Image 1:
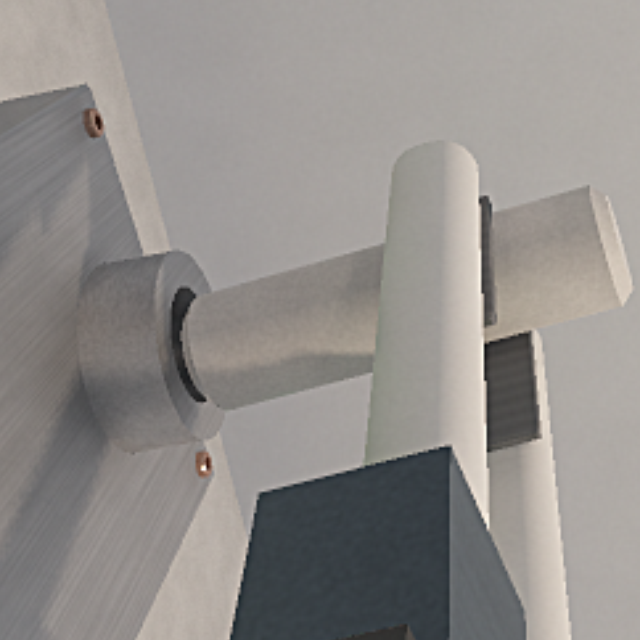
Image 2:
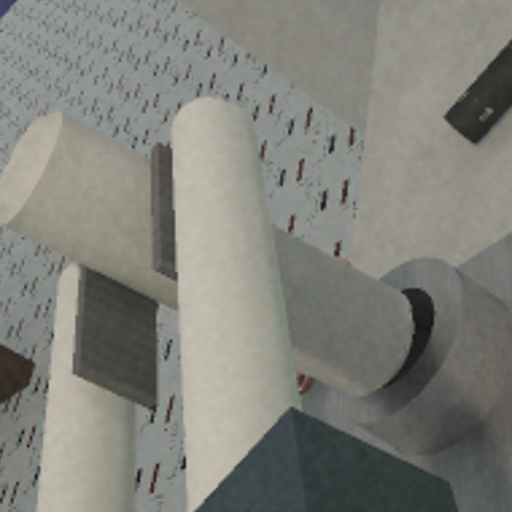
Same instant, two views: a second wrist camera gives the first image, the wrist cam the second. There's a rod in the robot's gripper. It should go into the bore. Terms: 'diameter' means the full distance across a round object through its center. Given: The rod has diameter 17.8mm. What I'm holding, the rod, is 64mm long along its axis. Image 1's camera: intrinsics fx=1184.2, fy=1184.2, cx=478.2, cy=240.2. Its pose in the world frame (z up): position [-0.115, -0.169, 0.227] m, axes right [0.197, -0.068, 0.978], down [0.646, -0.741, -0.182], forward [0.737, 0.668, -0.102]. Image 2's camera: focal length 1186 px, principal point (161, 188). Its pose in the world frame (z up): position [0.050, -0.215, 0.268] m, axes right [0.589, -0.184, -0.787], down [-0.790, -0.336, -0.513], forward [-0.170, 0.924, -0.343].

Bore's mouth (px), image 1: (193, 344)
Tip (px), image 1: (203, 356)
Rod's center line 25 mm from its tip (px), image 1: (359, 313)
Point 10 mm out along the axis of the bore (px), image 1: (256, 333)
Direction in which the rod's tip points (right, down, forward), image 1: [-0.95, 0.27, 0.15]
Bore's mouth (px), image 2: (392, 337)
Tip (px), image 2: (384, 348)
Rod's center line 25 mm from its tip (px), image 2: (251, 280)
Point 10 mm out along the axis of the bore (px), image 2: (346, 307)
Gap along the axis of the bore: 2.4 mm
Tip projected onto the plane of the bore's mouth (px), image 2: (395, 355)
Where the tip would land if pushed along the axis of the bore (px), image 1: (188, 358)
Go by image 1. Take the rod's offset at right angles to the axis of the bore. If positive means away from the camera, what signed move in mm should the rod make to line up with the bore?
+3.5 mm
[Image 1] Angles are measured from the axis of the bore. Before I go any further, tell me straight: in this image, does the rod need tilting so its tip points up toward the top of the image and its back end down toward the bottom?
Yes
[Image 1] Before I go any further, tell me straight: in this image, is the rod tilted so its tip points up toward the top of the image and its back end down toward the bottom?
No
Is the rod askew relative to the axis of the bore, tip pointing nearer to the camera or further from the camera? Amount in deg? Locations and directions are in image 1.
Further, 3.2 deg
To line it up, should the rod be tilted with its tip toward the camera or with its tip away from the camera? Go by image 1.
Tilt it 3.2° with its tip toward the camera.
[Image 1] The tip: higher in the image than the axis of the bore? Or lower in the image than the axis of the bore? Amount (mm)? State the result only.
Lower, 2.0 mm
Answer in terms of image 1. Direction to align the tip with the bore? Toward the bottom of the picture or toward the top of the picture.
Up
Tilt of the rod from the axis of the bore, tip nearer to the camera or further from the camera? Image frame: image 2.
Nearer
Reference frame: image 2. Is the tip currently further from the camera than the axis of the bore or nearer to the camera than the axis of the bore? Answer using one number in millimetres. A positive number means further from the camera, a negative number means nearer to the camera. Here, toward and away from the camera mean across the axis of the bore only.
-3.4
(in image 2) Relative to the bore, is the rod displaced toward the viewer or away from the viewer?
Toward the viewer
